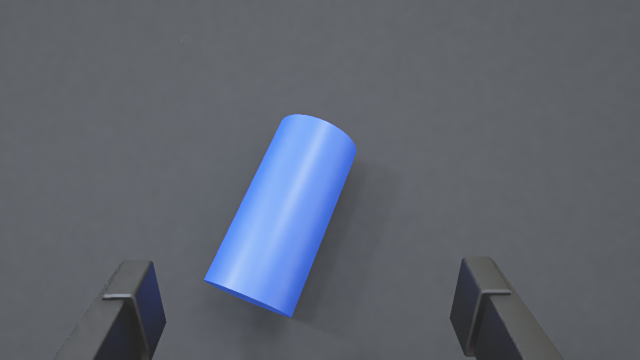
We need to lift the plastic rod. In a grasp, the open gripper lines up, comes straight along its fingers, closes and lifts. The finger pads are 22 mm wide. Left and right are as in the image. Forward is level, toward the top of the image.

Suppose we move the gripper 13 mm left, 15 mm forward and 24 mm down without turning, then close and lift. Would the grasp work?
No
